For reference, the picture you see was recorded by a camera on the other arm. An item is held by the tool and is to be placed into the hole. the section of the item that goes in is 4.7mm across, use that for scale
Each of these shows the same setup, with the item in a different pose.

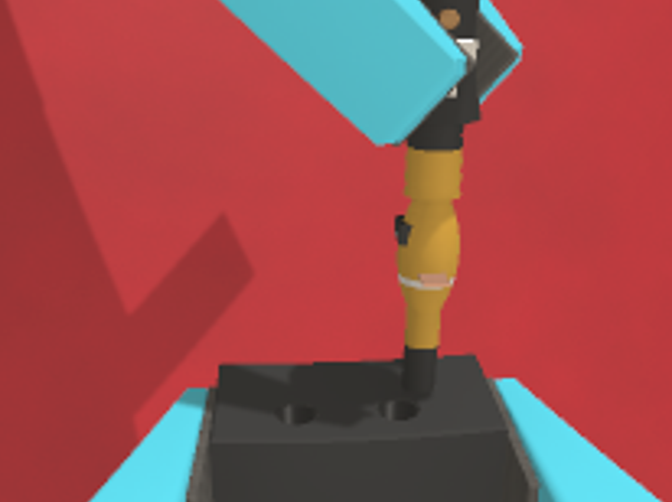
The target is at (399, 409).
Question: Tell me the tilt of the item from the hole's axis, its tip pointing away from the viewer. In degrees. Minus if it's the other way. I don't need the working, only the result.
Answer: -4

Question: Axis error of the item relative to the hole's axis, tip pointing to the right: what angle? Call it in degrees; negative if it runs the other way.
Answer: -2
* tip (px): (417, 386)

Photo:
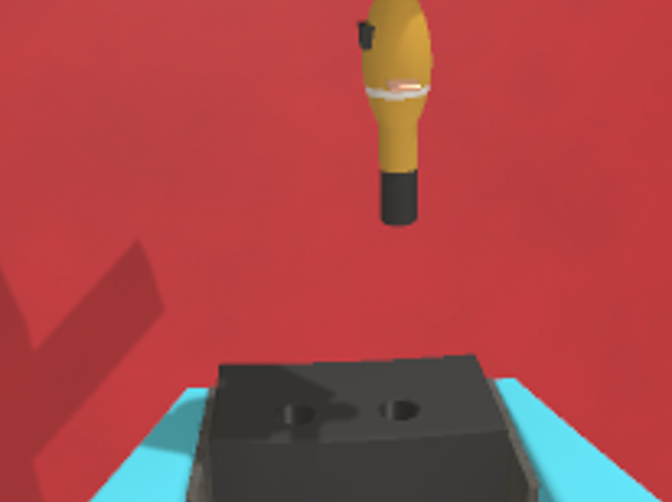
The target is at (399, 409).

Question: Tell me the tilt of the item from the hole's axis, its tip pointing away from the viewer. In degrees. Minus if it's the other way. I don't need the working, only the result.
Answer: 1

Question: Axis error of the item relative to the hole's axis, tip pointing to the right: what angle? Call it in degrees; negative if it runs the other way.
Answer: 1
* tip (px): (398, 219)

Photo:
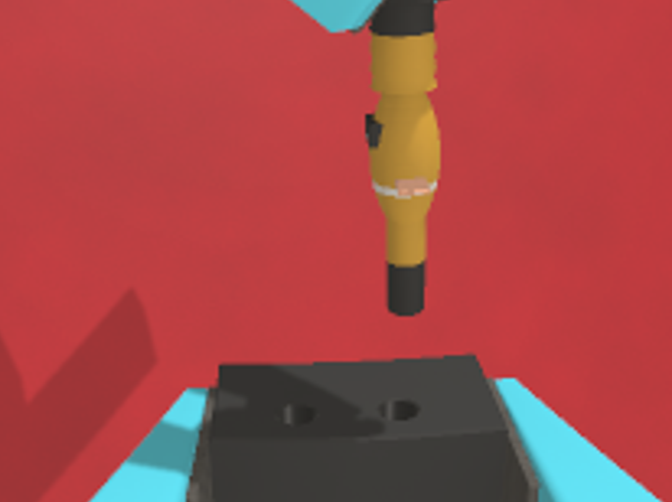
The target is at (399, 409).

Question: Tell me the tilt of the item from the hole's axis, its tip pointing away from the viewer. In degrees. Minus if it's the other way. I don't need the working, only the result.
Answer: 2

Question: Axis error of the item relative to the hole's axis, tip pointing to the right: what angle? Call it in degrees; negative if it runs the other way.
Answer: 1
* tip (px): (405, 307)

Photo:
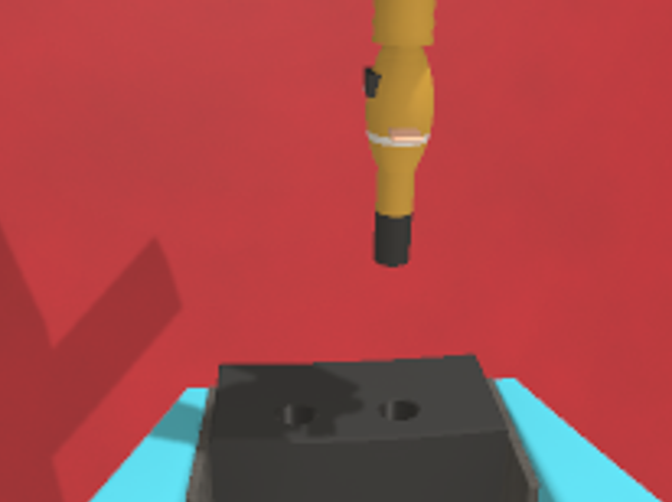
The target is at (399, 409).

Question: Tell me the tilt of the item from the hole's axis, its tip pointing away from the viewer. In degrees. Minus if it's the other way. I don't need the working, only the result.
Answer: 1

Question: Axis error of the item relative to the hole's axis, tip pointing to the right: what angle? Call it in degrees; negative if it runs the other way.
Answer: -3
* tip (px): (390, 260)

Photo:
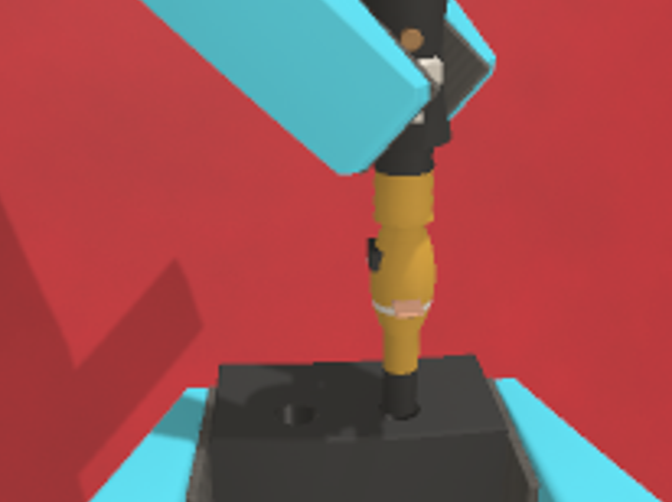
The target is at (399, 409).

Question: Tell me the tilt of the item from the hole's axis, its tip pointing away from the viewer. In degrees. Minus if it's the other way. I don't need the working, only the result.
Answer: 0

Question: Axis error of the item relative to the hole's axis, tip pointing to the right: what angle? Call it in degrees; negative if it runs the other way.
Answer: 0
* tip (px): (399, 408)

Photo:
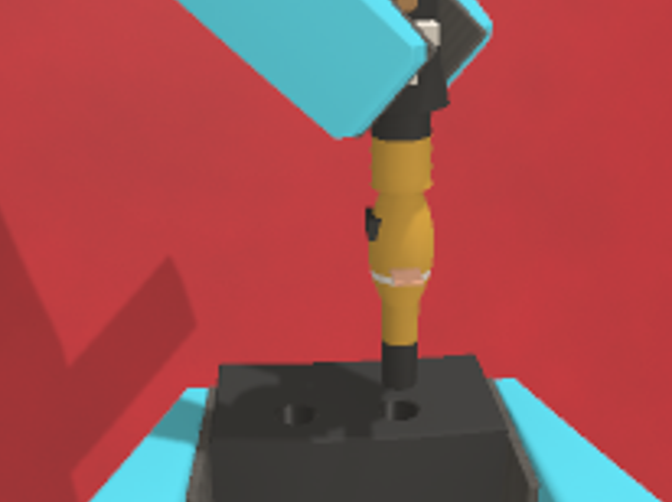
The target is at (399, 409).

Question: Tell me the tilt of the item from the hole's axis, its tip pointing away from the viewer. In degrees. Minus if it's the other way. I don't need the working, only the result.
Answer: 0

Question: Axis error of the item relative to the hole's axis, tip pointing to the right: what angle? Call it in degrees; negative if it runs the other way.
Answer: 0
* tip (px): (399, 382)

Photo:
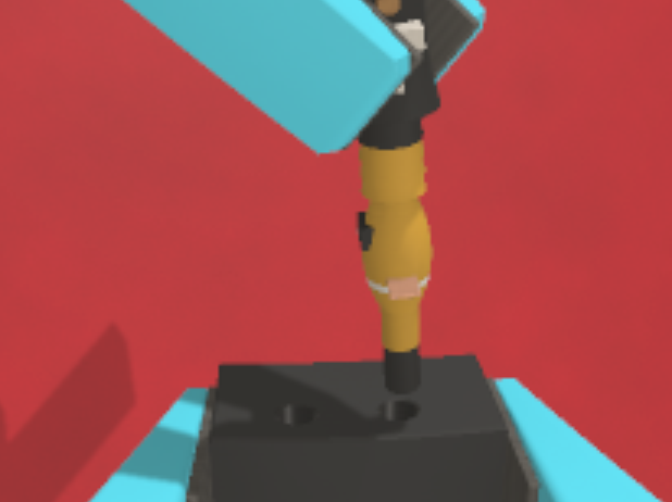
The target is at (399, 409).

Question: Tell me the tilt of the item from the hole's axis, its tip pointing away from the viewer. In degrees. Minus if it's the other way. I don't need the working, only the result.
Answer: 6

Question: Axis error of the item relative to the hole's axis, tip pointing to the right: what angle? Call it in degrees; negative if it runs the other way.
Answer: 3
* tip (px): (402, 384)

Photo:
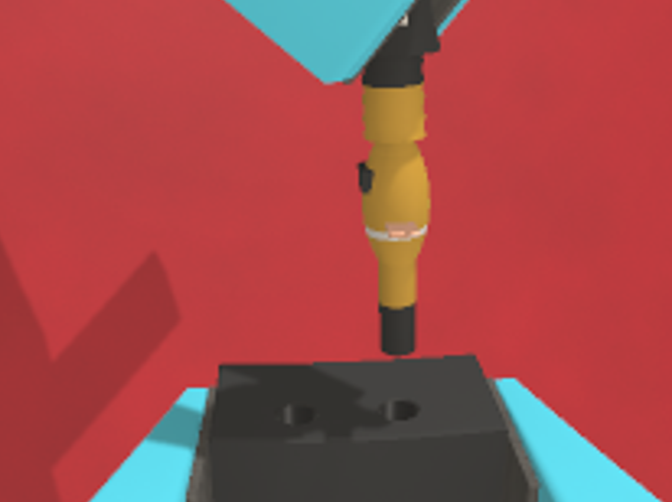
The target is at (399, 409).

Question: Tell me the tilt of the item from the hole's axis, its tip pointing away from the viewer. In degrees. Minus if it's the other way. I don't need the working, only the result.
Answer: -2

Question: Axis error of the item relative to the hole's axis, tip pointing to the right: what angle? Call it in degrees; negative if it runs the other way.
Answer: 2
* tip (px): (397, 348)
